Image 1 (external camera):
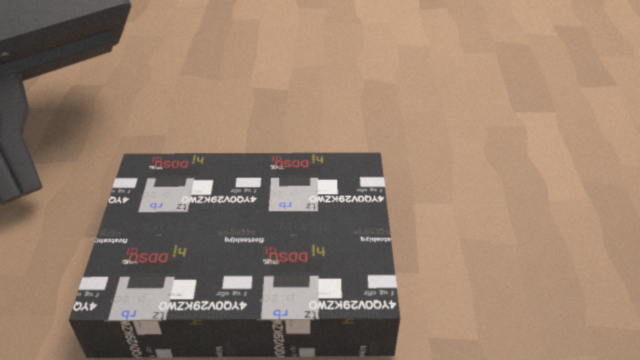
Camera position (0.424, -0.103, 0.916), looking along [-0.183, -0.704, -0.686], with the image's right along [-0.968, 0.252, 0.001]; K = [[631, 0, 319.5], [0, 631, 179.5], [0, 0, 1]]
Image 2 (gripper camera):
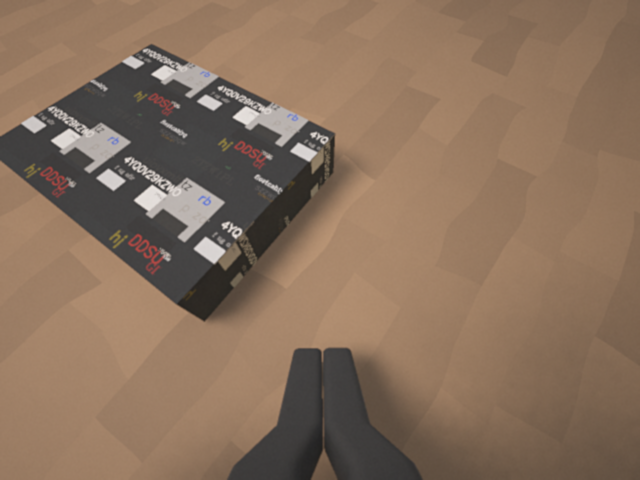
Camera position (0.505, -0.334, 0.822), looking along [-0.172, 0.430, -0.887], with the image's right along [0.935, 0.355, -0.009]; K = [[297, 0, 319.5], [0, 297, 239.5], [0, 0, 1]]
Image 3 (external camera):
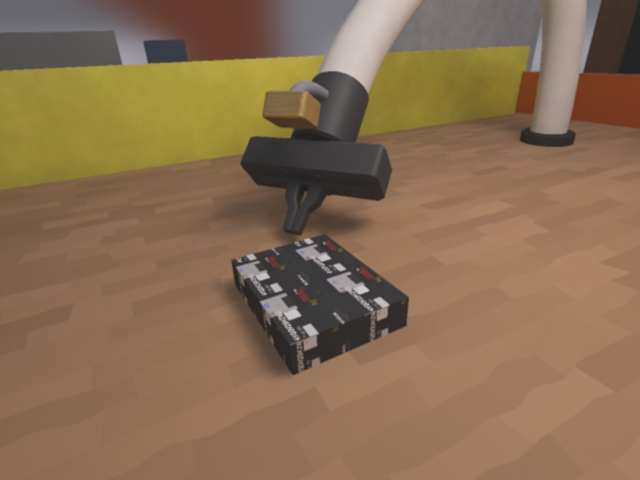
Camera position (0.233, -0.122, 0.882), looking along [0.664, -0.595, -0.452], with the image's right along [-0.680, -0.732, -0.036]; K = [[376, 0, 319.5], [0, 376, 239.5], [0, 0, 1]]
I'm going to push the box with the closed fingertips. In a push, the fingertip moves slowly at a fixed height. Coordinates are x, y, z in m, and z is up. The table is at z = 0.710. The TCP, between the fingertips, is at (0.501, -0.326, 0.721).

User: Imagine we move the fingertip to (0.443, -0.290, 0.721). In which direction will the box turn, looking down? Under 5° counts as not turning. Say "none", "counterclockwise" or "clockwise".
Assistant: none

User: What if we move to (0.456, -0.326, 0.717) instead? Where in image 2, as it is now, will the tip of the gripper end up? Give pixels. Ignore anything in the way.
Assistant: (203, 315)

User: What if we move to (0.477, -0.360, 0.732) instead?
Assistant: (180, 462)
